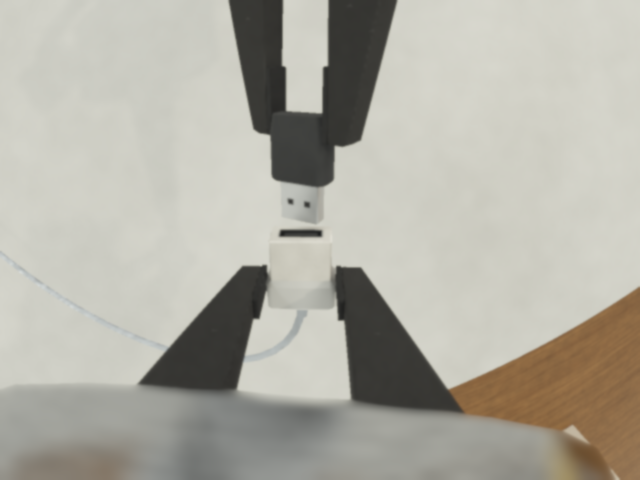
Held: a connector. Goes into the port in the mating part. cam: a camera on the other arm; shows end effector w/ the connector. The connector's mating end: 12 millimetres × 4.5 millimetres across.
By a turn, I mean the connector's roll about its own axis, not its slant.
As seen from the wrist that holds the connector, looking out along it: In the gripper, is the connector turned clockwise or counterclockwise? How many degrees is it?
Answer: 13 degrees counterclockwise
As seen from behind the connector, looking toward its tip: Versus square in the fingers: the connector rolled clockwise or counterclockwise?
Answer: counterclockwise
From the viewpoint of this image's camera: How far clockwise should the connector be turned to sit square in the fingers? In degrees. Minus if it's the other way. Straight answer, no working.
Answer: 13
